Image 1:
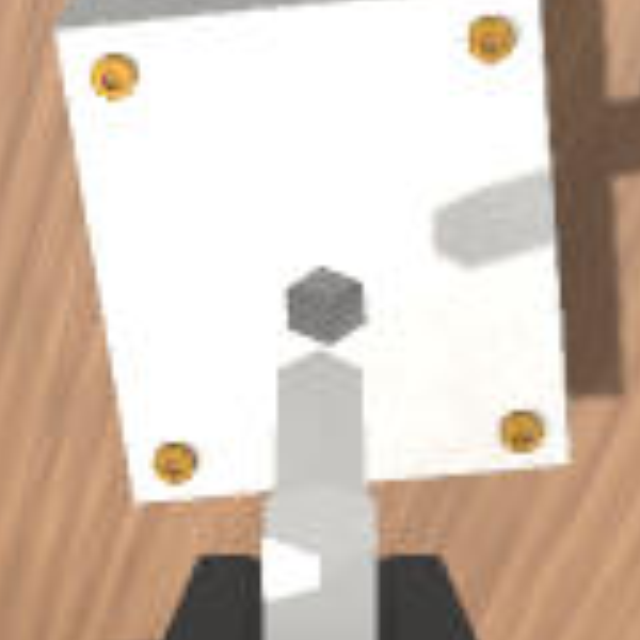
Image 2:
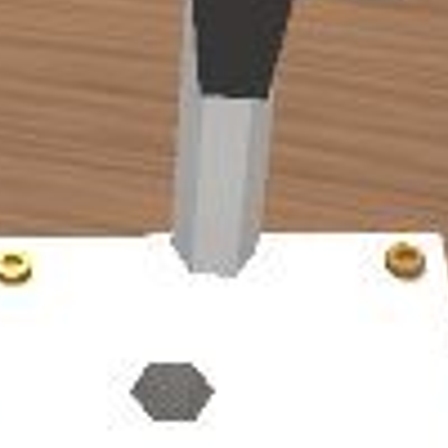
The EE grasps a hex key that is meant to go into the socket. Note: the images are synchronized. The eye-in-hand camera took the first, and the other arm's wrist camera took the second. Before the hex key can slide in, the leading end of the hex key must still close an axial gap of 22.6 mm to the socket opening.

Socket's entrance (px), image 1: (325, 306)
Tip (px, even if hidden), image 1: (320, 387)
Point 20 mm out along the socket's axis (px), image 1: (325, 403)
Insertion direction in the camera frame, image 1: [0.00, -0.34, 0.94]
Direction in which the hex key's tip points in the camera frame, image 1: [0.00, -0.34, 0.94]
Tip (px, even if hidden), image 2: (214, 252)
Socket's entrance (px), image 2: (172, 390)
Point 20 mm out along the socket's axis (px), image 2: (180, 271)
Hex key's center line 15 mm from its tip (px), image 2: (222, 150)
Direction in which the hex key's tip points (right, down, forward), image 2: [0.02, 0.61, 0.79]
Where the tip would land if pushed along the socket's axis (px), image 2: (201, 389)
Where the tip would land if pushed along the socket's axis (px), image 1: (320, 278)

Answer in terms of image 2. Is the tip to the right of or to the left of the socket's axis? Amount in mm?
Right, 3.4 mm

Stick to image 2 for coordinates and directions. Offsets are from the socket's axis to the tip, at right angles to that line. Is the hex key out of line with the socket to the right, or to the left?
right

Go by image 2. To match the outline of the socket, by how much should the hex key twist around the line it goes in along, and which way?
Anticlockwise, 6°.

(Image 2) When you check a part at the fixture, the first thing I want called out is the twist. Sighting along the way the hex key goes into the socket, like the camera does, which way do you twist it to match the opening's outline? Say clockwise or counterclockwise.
counterclockwise

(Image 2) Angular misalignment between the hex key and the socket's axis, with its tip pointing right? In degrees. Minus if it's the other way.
0

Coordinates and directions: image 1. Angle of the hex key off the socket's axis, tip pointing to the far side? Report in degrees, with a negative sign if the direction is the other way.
0

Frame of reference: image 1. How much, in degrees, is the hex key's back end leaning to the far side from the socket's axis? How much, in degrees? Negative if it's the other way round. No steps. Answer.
0
